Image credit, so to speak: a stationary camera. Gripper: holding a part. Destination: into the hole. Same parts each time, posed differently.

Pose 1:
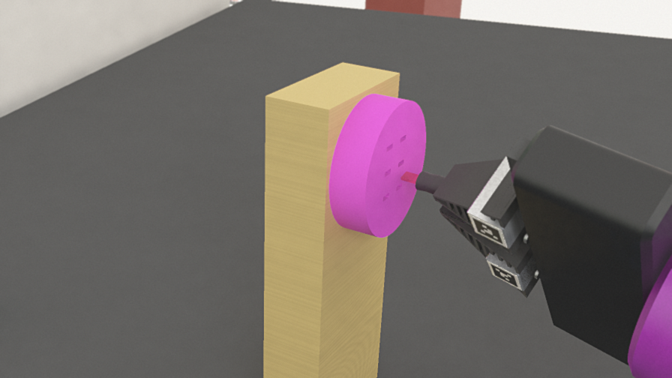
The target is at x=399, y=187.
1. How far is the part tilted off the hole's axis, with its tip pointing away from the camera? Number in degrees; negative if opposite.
4
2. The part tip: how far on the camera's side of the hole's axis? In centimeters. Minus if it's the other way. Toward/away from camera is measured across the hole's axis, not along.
0.19
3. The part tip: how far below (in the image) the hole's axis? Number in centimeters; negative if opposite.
-0.57
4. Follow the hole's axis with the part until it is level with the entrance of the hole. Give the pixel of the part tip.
x=400, y=174
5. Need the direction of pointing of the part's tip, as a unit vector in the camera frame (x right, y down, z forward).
[-0.83, -0.26, 0.49]

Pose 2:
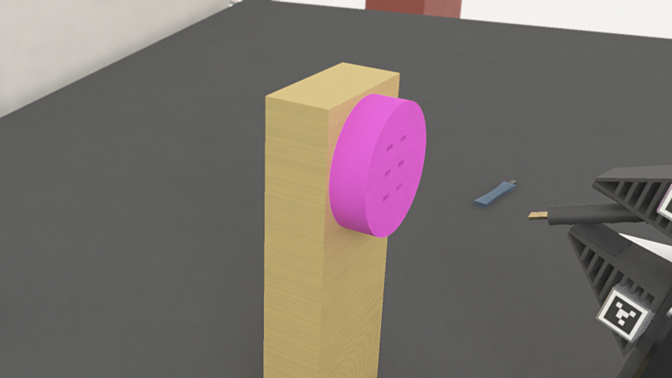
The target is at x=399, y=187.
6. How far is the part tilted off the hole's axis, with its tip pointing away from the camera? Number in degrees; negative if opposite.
5
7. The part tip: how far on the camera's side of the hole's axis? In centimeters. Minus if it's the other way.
-0.07
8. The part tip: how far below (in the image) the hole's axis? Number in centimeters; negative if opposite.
-0.15
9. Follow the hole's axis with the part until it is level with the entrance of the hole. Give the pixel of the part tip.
x=400, y=183
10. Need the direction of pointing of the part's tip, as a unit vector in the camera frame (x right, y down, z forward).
[-0.87, 0.06, 0.49]

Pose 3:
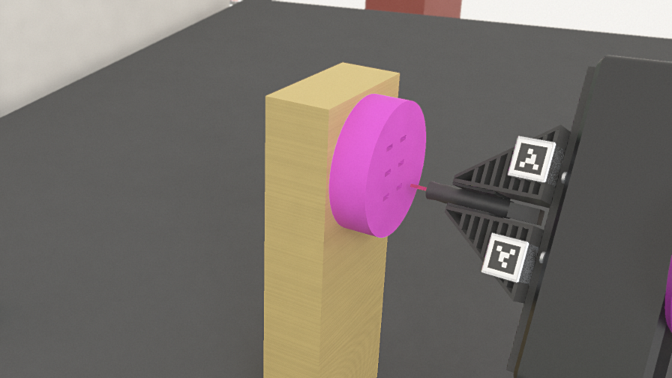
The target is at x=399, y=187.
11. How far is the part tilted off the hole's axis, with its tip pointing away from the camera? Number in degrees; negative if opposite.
0
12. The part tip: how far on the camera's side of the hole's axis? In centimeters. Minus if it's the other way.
-0.48
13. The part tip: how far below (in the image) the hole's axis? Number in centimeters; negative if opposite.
-0.21
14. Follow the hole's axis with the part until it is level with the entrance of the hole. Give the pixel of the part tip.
x=403, y=183
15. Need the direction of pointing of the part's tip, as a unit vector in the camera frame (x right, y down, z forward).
[-0.87, -0.23, 0.43]

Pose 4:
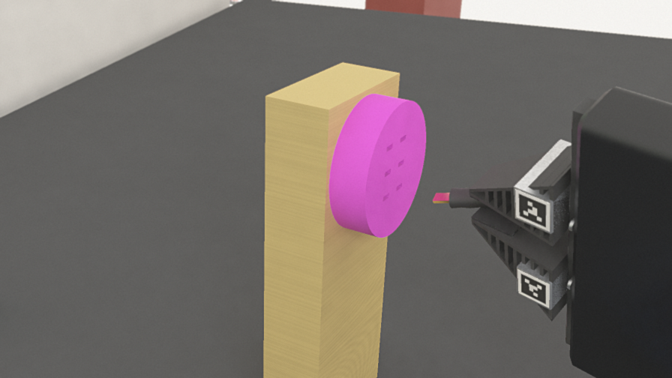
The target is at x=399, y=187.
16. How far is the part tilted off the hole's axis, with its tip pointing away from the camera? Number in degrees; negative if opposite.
7
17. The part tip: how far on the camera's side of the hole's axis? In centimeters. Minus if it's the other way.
0.11
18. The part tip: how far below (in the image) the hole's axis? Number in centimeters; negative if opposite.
0.09
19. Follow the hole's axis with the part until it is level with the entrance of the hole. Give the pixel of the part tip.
x=397, y=188
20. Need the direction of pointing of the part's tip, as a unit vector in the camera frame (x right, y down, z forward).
[-0.85, 0.01, 0.52]

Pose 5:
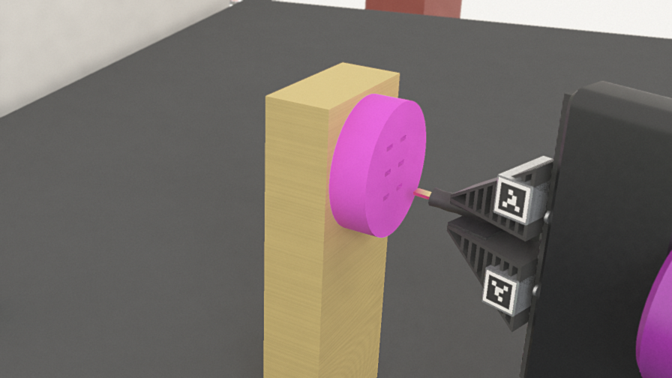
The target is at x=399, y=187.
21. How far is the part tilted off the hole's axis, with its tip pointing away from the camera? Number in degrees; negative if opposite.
-1
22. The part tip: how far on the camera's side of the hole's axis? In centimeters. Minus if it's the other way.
-0.45
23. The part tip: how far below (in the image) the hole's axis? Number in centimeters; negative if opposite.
0.01
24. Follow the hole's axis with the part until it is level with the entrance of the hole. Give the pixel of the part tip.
x=402, y=188
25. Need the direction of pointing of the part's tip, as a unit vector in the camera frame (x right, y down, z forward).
[-0.87, -0.28, 0.41]

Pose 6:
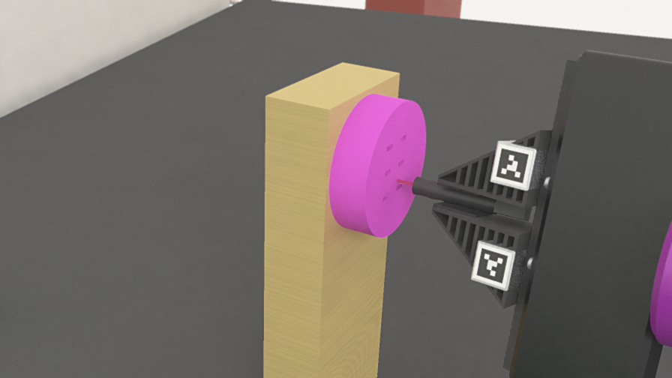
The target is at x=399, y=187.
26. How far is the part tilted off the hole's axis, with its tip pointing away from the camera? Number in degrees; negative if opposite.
0
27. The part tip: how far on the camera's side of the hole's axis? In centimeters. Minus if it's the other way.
0.28
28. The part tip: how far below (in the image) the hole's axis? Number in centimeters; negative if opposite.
-0.26
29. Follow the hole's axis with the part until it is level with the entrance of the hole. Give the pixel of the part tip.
x=398, y=180
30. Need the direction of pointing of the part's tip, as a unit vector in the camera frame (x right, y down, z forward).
[-0.87, -0.23, 0.43]

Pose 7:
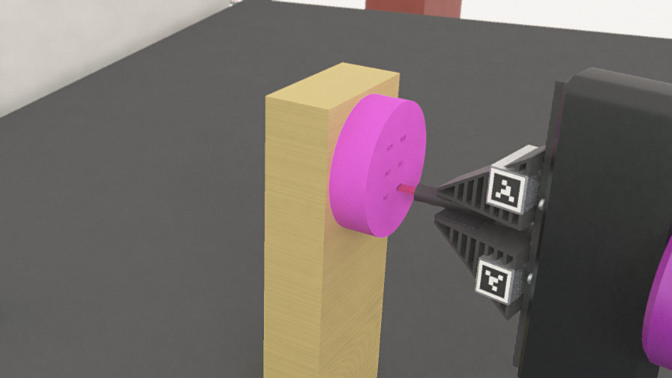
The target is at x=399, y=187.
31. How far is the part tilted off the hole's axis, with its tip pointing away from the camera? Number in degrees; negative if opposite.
0
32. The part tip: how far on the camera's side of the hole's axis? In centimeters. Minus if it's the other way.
0.00
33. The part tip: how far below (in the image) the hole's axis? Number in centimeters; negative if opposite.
0.00
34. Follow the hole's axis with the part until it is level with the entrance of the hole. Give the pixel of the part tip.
x=399, y=187
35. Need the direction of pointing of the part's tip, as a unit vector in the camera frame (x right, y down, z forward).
[-0.87, -0.23, 0.43]

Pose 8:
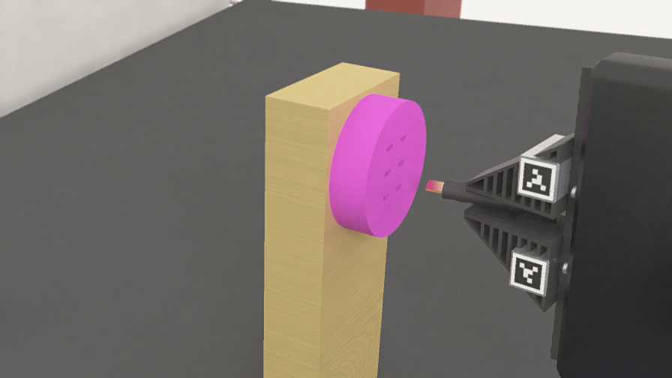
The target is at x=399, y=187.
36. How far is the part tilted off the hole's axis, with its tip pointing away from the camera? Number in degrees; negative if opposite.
0
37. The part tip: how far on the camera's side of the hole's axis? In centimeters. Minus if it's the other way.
-0.43
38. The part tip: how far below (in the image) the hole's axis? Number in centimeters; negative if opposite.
-0.40
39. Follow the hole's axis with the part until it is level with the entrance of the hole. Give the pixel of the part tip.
x=404, y=179
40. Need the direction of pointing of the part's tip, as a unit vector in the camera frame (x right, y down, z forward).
[-0.88, -0.18, 0.44]
